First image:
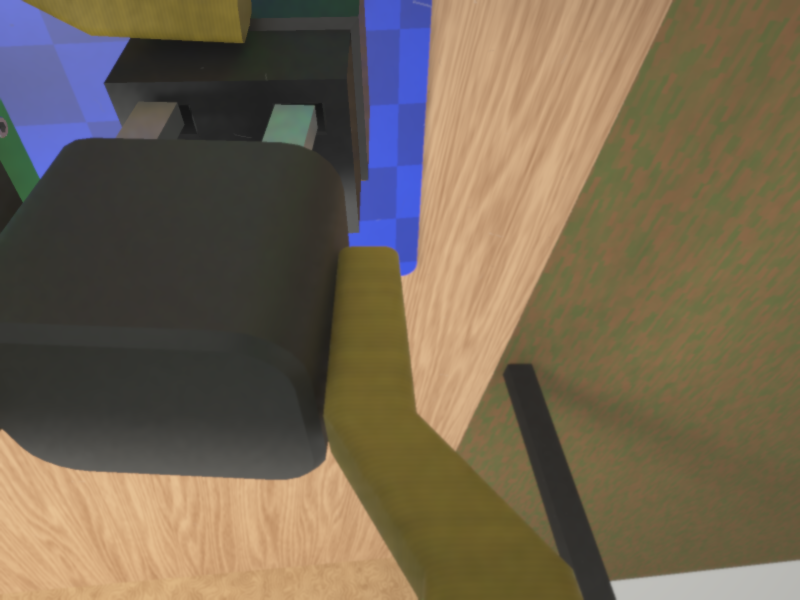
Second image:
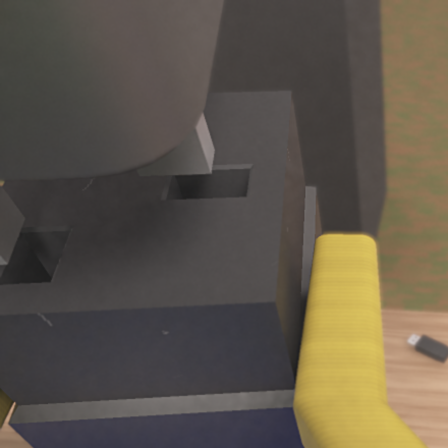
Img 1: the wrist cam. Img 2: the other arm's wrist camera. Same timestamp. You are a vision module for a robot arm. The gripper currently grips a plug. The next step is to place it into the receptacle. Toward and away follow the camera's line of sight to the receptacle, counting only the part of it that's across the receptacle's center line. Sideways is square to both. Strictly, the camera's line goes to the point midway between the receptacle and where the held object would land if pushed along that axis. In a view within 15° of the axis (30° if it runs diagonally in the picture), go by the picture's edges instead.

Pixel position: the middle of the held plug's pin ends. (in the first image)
(241, 161)
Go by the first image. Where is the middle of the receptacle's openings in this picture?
(246, 167)
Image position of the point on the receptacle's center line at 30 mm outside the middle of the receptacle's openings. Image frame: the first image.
(216, 292)
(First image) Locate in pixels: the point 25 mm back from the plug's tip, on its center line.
(203, 265)
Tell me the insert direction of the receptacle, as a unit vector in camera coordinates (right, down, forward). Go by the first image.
[-0.02, -0.76, 0.65]
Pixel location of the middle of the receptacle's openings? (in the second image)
(144, 183)
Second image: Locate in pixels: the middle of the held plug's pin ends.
(113, 168)
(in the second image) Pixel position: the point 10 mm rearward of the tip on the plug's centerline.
(75, 94)
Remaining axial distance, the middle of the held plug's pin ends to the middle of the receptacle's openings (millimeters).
2.3 mm
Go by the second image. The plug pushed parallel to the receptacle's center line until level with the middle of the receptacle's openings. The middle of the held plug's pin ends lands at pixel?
(120, 184)
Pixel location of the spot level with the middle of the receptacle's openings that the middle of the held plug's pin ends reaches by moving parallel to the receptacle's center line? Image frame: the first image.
(243, 153)
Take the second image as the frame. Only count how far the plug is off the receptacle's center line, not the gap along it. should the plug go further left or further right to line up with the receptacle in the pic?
further right
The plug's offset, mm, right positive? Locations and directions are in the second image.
-2.5 mm
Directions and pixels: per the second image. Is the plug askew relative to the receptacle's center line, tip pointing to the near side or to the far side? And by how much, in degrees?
Far side, 4°
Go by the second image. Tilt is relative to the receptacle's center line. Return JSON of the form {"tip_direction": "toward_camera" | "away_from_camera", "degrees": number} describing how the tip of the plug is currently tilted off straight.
{"tip_direction": "away_from_camera", "degrees": 4}
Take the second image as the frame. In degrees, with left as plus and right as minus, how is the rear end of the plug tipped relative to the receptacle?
+2°
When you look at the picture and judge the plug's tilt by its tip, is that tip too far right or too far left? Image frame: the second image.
The tip is too far right.
